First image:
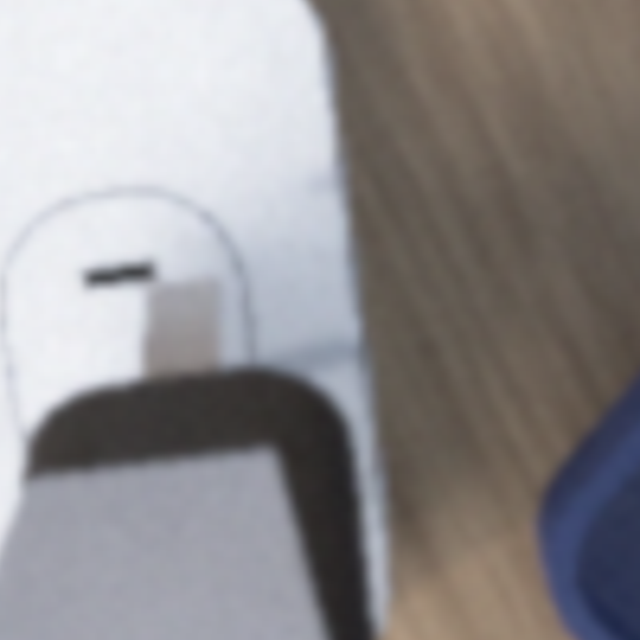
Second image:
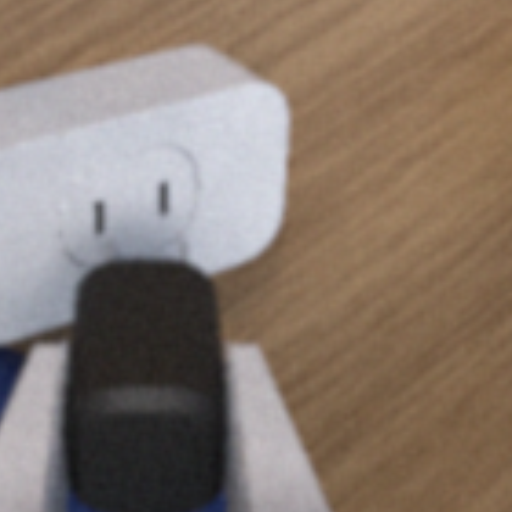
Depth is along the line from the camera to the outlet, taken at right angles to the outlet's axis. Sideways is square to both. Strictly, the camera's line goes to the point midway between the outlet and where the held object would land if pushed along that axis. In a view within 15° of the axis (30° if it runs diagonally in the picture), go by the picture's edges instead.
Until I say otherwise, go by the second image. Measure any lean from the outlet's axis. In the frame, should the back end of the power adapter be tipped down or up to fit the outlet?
up
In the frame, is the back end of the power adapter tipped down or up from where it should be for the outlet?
down
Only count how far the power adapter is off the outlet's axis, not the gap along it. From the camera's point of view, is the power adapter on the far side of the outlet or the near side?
The far side
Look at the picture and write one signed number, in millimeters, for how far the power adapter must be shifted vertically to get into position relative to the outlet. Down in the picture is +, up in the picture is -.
-4.0 mm
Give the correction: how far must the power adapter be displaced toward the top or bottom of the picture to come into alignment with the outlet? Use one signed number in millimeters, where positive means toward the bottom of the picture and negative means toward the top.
-4.0 mm
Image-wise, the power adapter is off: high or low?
Low
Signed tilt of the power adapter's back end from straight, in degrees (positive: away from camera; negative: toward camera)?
-18°
